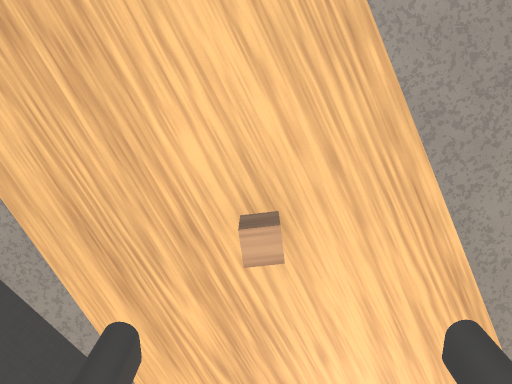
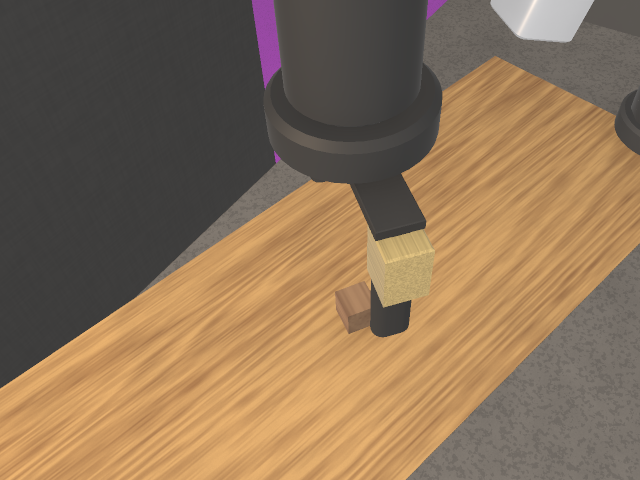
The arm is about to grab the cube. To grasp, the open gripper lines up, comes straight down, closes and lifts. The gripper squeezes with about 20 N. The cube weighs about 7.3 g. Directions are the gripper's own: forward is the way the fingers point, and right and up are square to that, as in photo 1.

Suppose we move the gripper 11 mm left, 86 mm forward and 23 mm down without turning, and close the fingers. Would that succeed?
No.

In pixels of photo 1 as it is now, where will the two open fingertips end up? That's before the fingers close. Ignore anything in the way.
(169, 280) and (351, 279)

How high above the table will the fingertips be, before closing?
12 mm

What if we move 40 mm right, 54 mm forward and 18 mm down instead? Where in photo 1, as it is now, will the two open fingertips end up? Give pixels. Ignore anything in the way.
(255, 303) and (468, 302)

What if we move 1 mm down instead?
(141, 347) and (442, 345)

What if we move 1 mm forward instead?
(142, 344) and (442, 342)
